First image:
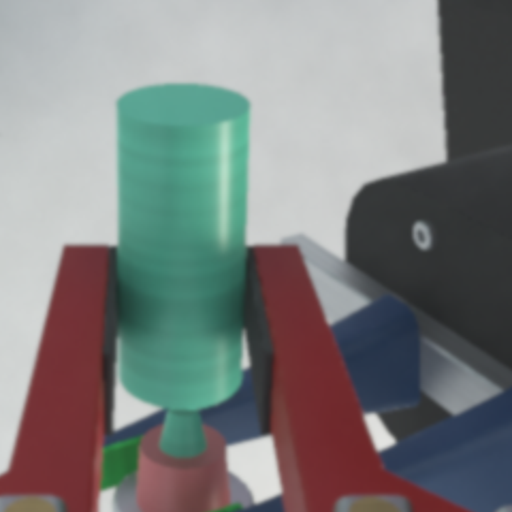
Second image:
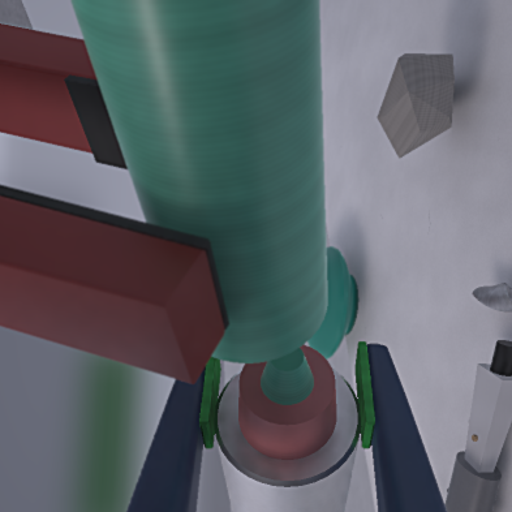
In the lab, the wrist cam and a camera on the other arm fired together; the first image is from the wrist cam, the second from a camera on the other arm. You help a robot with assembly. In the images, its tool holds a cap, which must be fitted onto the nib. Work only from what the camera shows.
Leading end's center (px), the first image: (180, 375)
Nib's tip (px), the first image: (183, 408)
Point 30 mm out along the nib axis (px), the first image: (183, 213)
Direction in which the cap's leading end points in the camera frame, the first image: [0.00, 0.95, 0.33]
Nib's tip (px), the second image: (286, 356)
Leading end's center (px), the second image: (253, 303)
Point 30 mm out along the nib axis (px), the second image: (284, 156)
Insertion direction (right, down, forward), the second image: [0.00, 0.61, 0.79]
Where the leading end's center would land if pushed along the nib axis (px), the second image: (256, 341)
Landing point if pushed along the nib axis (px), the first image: (180, 425)

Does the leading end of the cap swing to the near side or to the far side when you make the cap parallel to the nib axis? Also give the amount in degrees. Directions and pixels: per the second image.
Far side, 1 deg

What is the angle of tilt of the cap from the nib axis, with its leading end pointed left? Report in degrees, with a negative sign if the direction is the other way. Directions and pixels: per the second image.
-4

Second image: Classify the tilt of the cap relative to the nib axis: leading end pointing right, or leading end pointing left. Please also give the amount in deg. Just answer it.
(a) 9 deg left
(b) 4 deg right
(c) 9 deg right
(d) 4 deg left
b

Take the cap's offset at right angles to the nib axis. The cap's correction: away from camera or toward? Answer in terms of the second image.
Toward the camera.

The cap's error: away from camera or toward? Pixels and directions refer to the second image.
Away from the camera.
